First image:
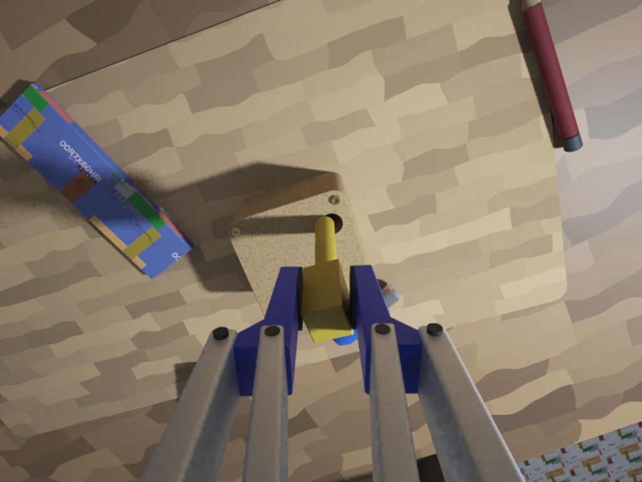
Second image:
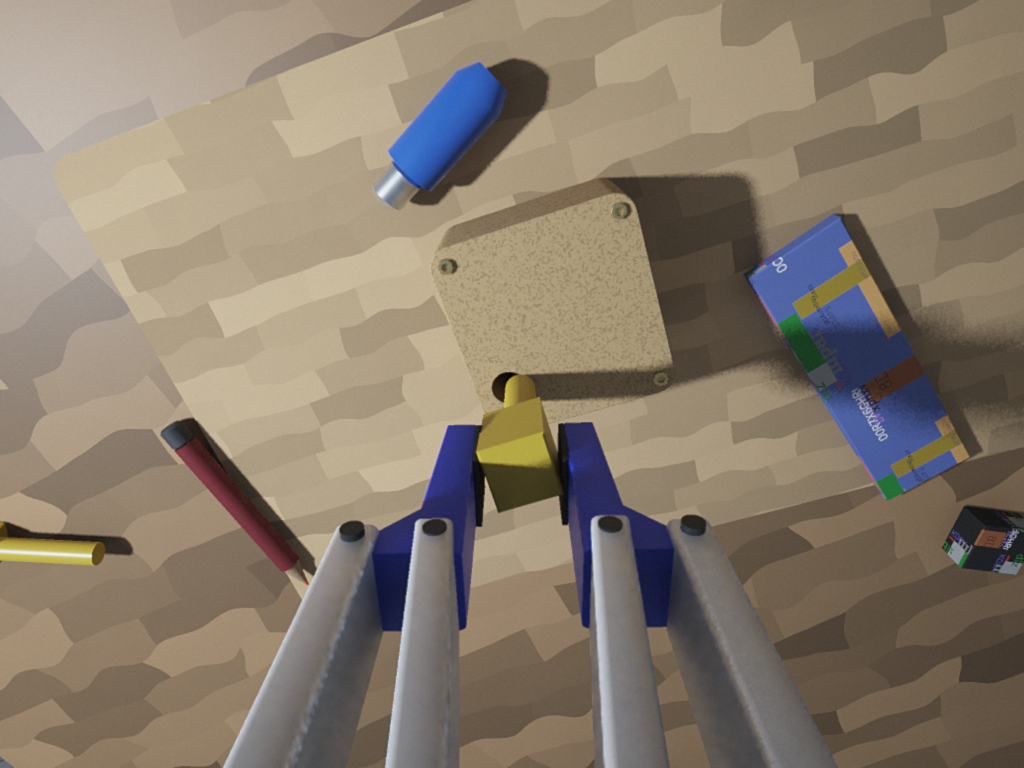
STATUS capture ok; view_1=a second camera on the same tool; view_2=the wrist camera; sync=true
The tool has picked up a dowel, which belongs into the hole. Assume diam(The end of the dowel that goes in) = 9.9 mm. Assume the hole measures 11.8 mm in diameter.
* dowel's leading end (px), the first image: (324, 224)
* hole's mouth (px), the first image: (331, 223)
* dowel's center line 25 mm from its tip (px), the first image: (325, 251)
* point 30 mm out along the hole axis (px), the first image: (333, 247)
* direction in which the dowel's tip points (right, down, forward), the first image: [-0.01, -0.54, 0.84]
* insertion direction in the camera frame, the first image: [0.00, -0.40, 0.92]
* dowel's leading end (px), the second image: (520, 389)
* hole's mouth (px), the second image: (509, 387)
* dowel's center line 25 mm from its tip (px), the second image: (520, 411)
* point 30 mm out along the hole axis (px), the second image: (508, 430)
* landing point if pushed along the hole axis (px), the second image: (520, 387)
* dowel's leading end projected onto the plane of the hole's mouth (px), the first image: (324, 223)

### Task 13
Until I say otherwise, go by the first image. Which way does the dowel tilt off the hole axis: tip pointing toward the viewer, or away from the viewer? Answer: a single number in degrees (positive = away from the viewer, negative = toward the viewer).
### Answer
-10

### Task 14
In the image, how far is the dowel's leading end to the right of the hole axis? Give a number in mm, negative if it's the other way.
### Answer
-4

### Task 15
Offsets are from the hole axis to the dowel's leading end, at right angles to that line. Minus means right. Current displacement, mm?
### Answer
4 mm

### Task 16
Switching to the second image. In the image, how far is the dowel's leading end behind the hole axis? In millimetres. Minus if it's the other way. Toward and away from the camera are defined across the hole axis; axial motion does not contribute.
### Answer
0

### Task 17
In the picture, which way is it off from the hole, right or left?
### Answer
right

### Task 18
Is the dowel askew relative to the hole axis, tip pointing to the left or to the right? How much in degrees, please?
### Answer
right, 1 degree
